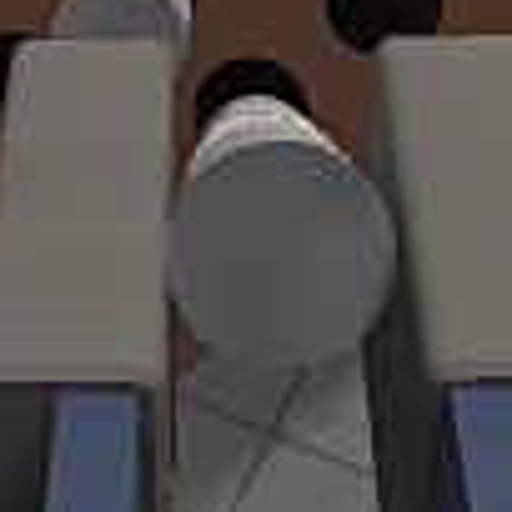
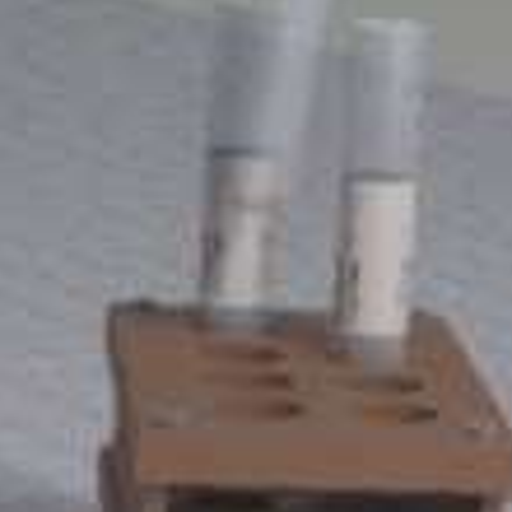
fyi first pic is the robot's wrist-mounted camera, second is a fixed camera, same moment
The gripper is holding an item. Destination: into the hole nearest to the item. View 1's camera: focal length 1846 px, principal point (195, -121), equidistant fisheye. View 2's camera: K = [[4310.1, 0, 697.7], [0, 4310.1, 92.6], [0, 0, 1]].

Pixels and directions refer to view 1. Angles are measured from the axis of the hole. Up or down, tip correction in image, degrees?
Up 8°

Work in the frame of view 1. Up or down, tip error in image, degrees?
Down 8°

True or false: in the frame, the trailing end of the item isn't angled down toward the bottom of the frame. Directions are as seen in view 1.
True
